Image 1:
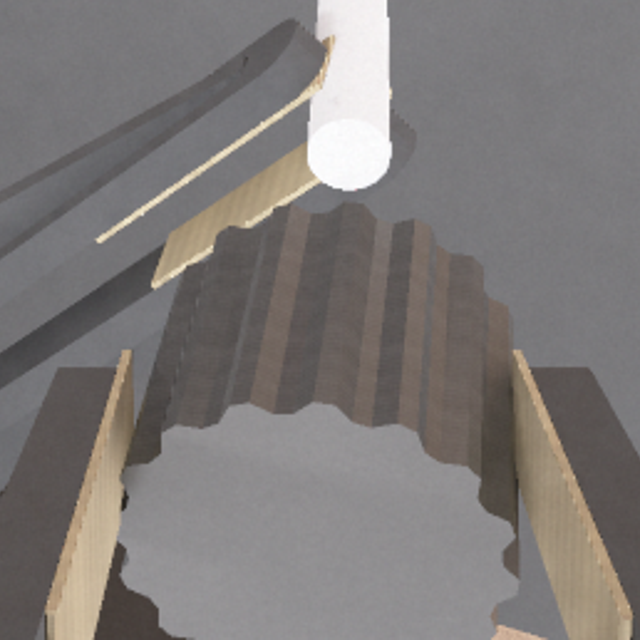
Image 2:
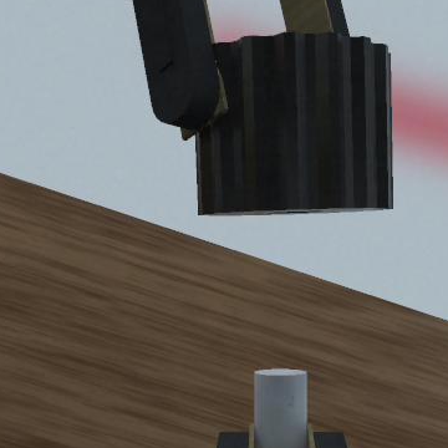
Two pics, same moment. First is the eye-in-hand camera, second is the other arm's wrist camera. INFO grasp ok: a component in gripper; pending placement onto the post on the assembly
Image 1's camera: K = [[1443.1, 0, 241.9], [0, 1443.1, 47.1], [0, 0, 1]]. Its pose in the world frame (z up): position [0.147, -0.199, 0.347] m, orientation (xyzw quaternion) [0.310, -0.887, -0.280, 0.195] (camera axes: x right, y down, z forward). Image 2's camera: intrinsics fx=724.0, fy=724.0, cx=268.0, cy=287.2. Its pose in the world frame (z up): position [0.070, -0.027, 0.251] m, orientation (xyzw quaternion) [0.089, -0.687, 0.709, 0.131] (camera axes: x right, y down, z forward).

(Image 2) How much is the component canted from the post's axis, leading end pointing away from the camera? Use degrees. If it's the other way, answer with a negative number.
4.3
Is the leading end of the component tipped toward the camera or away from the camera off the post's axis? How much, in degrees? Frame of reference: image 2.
Away, 4.3°
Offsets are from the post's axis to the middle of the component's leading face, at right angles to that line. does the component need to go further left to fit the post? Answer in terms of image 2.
yes
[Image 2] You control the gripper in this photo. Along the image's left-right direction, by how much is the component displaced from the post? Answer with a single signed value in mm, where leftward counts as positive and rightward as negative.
-2 mm
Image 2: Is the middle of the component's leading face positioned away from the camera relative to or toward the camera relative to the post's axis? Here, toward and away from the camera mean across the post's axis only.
Toward
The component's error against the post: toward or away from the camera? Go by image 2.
Toward
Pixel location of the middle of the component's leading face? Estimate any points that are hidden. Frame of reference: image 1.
(340, 342)
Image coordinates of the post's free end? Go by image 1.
(348, 154)
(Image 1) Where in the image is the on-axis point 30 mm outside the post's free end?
(343, 346)
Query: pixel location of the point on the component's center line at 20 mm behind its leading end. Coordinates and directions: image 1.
(315, 519)
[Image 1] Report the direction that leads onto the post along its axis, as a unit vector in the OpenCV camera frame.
[0.08, -0.47, 0.88]
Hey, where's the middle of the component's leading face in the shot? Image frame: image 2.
(295, 212)
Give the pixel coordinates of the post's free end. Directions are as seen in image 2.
(280, 372)
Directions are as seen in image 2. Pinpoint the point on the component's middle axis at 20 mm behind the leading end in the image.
(291, 82)
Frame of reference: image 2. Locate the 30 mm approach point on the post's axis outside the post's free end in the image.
(280, 185)
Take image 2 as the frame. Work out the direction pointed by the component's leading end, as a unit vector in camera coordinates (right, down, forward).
[0.03, 1.00, 0.08]
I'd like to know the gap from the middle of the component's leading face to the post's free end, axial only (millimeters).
25 mm
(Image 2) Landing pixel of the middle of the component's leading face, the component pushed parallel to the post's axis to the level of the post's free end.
(295, 374)
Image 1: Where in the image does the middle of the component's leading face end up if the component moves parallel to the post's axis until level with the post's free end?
(345, 183)
